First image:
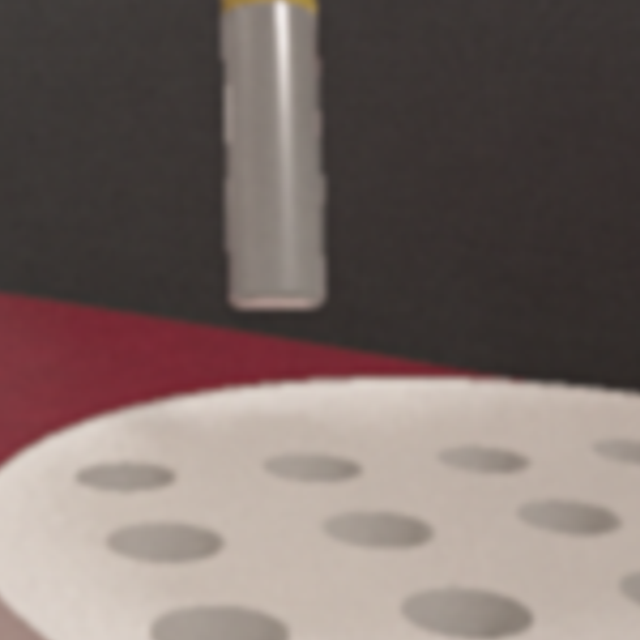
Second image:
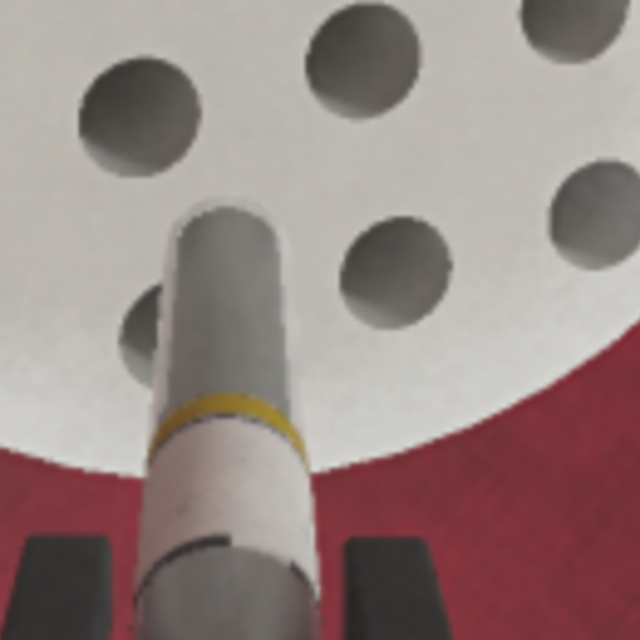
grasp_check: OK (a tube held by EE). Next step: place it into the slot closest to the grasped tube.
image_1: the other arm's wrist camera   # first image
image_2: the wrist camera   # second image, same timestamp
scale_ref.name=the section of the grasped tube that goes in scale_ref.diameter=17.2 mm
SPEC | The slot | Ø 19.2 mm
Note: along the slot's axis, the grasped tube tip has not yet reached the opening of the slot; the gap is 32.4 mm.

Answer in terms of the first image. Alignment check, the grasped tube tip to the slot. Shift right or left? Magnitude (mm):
right, 7.7 mm
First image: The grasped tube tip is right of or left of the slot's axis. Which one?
left
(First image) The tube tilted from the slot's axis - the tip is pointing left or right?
right
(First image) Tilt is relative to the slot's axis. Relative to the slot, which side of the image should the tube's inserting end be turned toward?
Left
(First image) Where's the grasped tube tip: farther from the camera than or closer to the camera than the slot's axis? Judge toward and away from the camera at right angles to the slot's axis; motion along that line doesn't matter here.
closer
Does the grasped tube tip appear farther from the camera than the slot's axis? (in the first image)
no
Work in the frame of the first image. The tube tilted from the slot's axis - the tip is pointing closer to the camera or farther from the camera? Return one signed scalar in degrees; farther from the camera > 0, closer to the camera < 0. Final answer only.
-15.6
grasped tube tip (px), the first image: [277, 303]
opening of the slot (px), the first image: [312, 467]
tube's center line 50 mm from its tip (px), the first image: [270, 40]
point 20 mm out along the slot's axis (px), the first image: [316, 365]
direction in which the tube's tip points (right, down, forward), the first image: [0.00, 1.00, 0.01]
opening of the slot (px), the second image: [140, 118]
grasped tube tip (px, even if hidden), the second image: [228, 253]
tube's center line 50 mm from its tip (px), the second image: [227, 447]
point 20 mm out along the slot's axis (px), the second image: [171, 164]
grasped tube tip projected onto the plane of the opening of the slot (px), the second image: [170, 168]
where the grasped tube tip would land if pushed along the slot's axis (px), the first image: [271, 474]
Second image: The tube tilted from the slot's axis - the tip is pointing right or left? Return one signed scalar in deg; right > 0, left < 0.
15.8
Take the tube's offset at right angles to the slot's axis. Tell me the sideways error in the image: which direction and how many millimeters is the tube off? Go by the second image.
Right, 4.8 mm
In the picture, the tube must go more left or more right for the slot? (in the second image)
More left
